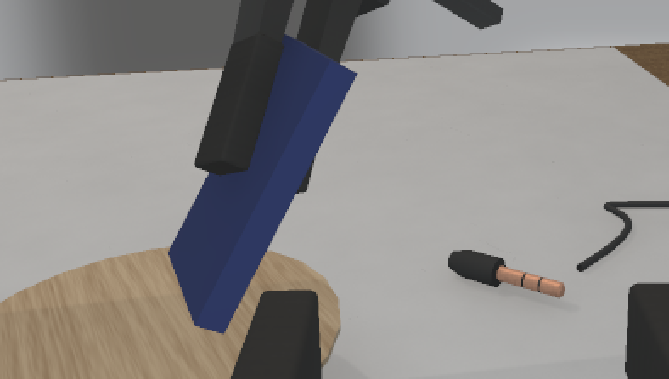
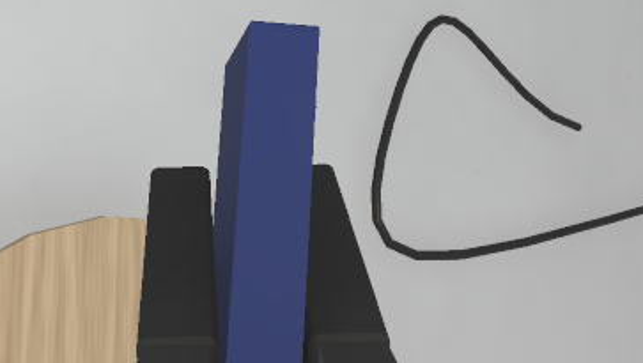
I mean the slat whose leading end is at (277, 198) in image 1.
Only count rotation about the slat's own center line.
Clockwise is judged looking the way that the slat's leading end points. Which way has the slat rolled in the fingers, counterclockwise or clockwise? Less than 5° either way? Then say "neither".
neither
